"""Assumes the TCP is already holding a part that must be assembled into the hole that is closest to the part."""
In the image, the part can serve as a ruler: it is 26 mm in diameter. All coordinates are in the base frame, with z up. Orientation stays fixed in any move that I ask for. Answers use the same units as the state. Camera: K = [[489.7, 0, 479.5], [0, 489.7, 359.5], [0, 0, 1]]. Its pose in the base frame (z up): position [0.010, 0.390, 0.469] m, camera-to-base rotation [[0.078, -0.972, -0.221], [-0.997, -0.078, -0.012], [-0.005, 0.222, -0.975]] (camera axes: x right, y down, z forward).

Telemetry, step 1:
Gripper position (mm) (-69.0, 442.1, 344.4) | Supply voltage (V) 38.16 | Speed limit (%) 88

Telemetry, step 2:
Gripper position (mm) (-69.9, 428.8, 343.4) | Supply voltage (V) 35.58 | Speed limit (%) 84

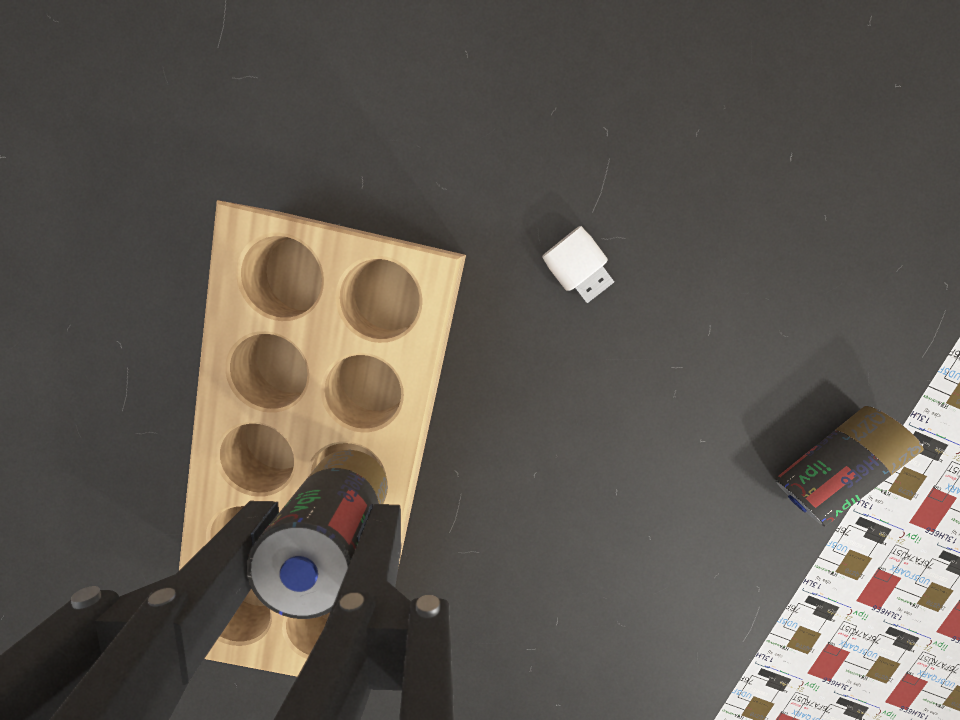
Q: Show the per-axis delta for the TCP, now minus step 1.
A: (-0.9, -13.3, -1.0)
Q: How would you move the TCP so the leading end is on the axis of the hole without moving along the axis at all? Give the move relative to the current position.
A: (-2.8, 3.8, 0.0)
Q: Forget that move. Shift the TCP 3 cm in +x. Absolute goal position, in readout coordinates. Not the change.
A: (-39.9, 428.8, 343.4)
